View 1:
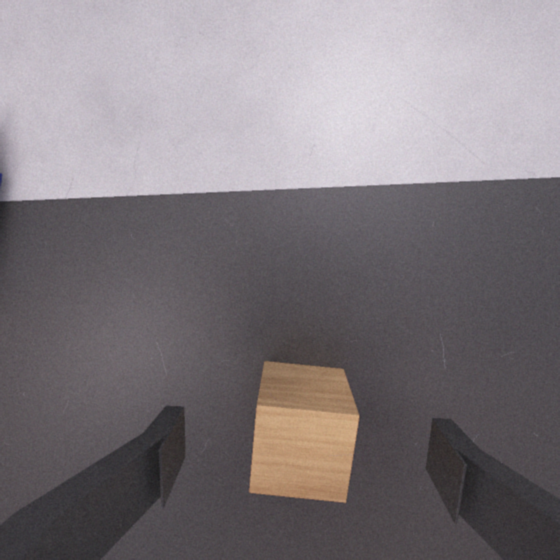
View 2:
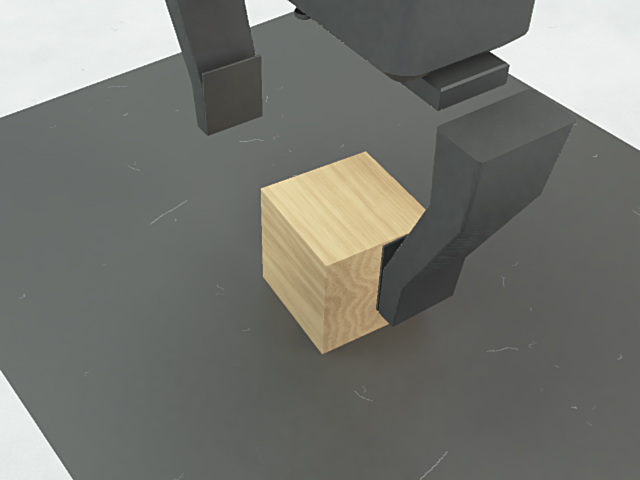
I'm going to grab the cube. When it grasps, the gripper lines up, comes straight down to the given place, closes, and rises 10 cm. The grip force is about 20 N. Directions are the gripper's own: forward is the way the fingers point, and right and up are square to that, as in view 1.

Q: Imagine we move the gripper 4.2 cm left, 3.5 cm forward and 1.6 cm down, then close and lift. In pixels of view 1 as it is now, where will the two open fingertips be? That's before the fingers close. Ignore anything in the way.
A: (125, 413) and (315, 422)

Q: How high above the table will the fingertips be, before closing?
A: 1.7 cm

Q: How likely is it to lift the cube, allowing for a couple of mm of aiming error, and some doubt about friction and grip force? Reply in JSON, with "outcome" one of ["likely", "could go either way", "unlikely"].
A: {"outcome": "unlikely"}

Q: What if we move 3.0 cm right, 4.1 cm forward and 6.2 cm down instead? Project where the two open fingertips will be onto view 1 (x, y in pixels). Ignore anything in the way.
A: (262, 487) and (440, 496)

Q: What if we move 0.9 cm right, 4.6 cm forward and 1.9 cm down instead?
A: (227, 410) and (407, 418)

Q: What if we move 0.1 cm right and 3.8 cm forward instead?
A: (209, 385) and (400, 394)

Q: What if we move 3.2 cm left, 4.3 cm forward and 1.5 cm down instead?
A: (150, 403) and (332, 412)
